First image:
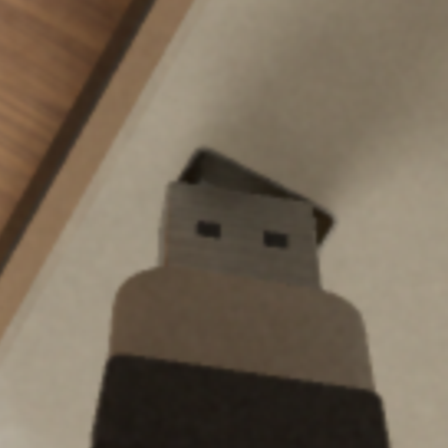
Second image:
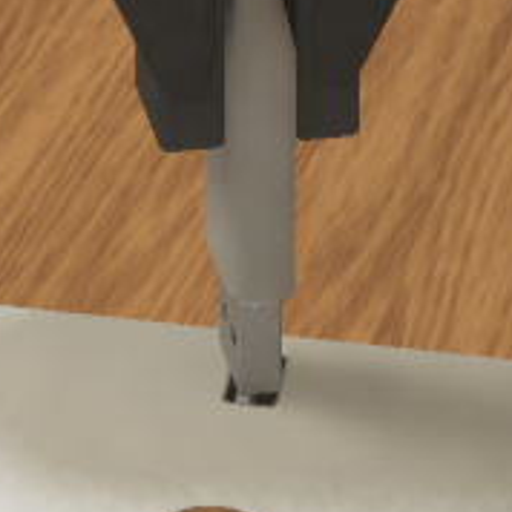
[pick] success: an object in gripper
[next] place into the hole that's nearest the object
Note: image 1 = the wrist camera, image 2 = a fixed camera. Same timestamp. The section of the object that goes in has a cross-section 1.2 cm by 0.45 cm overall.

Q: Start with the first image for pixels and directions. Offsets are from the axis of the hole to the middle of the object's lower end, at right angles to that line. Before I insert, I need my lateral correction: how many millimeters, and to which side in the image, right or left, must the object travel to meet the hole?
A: 1.5 mm, right

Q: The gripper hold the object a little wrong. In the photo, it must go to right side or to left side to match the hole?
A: Right side

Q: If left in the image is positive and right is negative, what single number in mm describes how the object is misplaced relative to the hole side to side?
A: +1.5 mm

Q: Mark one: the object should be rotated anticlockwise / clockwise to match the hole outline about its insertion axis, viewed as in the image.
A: clockwise

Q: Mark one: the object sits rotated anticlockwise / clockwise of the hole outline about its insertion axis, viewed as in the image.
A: anticlockwise

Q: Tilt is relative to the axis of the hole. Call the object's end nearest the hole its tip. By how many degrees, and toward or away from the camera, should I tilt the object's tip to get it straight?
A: 5 degrees, away from the camera.

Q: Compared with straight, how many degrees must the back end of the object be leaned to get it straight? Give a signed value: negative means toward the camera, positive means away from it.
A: -5°

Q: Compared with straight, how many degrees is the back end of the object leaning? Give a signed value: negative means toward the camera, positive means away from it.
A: +5°

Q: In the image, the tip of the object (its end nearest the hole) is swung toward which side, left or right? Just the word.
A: left

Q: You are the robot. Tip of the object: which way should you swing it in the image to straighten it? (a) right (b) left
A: a

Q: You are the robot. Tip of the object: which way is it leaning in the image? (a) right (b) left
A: b
